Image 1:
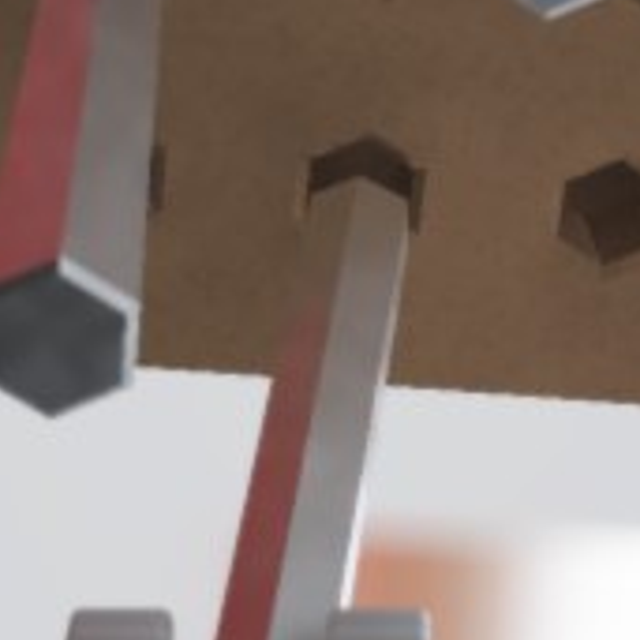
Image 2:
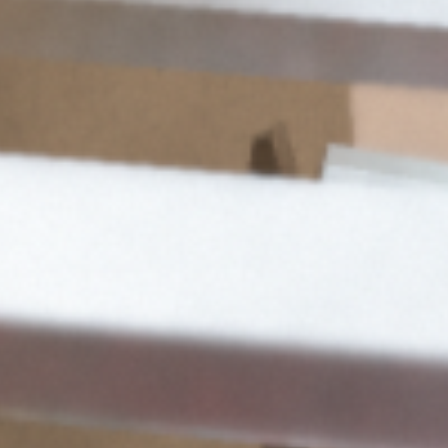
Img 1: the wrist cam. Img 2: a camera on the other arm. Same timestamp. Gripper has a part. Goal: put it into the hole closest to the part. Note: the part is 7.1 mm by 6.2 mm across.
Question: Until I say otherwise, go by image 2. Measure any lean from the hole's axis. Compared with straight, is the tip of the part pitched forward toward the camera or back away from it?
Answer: The tip is pitched forward toward the camera.

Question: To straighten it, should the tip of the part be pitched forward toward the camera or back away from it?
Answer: The tip should be pitched back away from the camera.

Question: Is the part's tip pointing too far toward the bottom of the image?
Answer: No

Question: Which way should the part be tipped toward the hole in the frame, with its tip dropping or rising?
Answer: dropping
